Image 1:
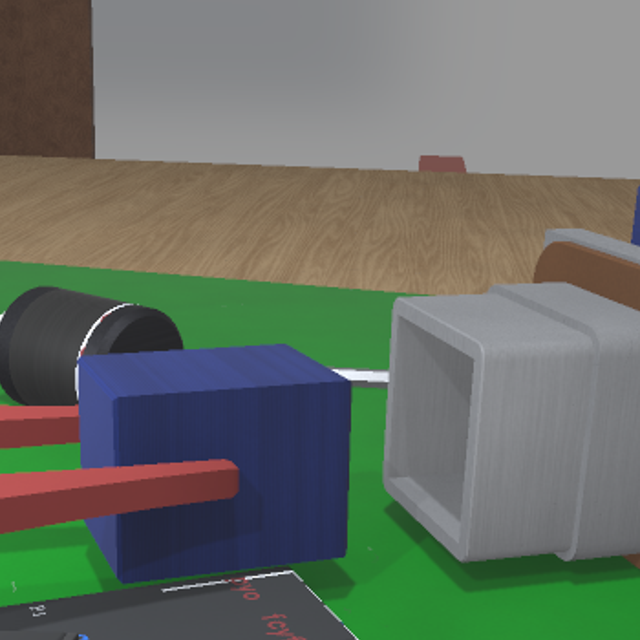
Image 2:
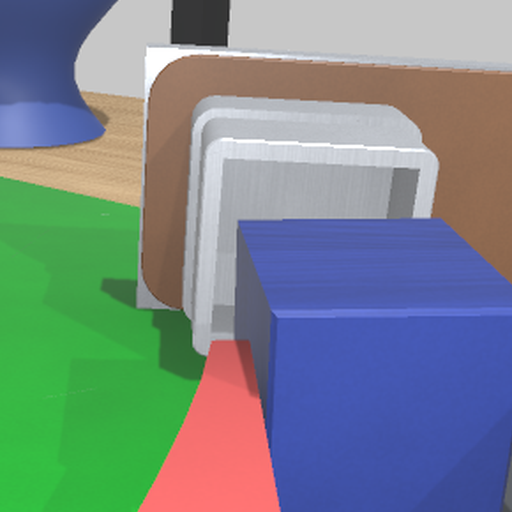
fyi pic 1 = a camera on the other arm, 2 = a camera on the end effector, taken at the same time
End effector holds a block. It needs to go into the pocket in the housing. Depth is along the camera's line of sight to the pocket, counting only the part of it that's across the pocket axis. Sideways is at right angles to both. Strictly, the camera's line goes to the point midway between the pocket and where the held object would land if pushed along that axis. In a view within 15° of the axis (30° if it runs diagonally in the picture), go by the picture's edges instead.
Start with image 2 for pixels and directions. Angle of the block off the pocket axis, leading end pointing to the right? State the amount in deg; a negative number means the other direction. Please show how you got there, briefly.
Leading end at (331, 313)
30 mm back along its center line: (366, 379)
If it were straight, that would be at (357, 379)
The difference has a component of 8.1 px to the right
At about 6.31 px/mm, that's 8.1 / 6.31 = 1.3 mm
Its tail end leans asin(1.3 / 30) = 2° that way, so its leading end points to the left
Answer: -2
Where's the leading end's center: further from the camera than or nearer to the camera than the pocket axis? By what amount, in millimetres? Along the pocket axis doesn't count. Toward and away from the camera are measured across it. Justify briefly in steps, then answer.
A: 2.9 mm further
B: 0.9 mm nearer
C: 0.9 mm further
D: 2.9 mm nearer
Image 2: leading end at (331, 313), pocket at (311, 258)
Image 1: leading end at (317, 445), pocket at (427, 424)
Let g be the gap along the axis, d the offset away from image 2's camera, and s the offset to the right in image 2
s ≈ -0.3 mm
In image 2 it looks 11.1 mm out along the axis: 0.33 g + 0.94 d = 11.1
In image 1 it looks 23.4 mm out along the axis: 0.92 g - 0.05 d - 0.39 s = 23.4
Solving: g = 25.5 mm, d = 2.9 mm
Answer: A
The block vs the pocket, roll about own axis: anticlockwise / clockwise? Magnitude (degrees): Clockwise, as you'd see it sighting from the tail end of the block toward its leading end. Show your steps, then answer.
Across its leading end, its midline runs from (238, 314) to (424, 312)
Matched to the pocket, that would run from (238, 310) to (423, 316)
So it's rolled about 3° anticlockwise
Answer: 3 deg anticlockwise
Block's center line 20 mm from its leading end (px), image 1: (227, 453)
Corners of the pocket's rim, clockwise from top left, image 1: (398, 314), (474, 359), (458, 544), (388, 478)
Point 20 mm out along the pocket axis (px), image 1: (340, 430)
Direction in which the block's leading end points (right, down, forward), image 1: [0.95, -0.09, 0.31]
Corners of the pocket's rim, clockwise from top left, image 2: (223, 158), (420, 168), (392, 350), (210, 341)
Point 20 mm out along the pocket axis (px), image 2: (323, 290)
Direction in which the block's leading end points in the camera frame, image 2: [-0.05, -0.41, 0.91]
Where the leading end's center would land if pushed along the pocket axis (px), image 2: (314, 270)
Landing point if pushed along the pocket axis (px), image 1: (428, 437)
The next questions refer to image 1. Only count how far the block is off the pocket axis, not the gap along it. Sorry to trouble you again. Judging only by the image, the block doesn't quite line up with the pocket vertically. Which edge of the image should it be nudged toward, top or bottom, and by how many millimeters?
Top, 2.9 mm
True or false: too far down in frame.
True
